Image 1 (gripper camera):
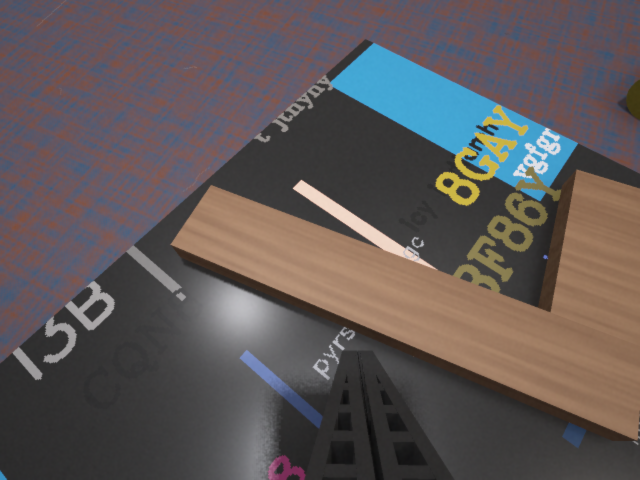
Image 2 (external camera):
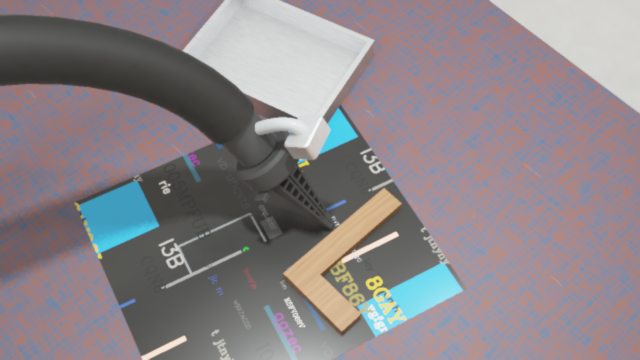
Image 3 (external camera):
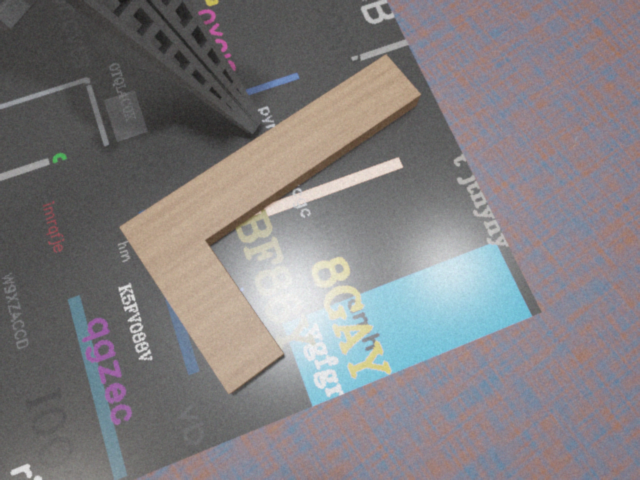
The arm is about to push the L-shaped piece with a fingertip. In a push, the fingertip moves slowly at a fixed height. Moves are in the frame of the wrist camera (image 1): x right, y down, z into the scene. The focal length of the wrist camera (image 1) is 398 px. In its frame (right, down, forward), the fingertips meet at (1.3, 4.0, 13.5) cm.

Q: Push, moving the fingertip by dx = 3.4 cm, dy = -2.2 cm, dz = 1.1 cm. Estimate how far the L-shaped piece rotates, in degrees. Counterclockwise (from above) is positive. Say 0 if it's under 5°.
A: 0
